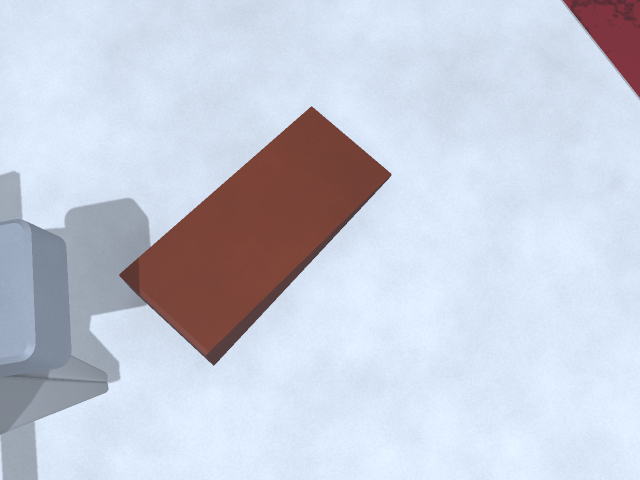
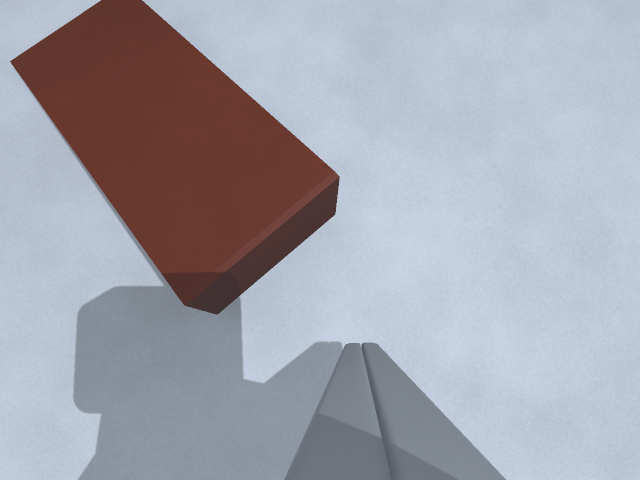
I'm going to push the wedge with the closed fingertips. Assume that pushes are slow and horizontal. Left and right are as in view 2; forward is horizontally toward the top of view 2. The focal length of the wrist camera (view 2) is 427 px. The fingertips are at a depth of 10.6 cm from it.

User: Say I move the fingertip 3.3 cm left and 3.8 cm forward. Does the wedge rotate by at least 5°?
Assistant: No
